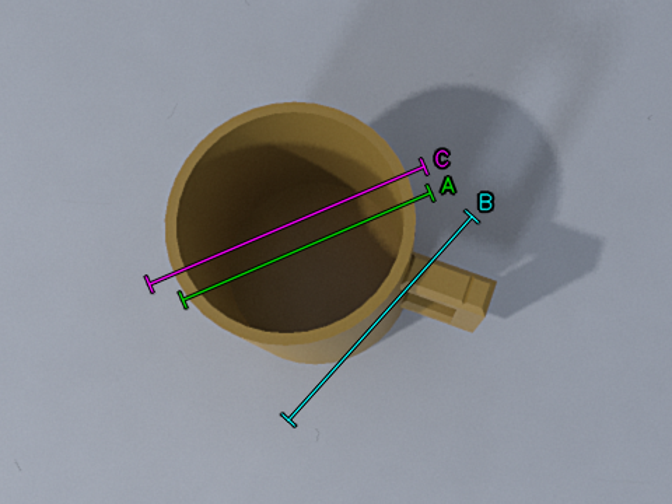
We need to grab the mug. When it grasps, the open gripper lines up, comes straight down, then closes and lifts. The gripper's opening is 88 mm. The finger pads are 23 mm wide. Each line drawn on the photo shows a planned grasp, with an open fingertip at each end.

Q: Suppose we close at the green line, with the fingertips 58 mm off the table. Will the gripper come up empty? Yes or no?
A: No
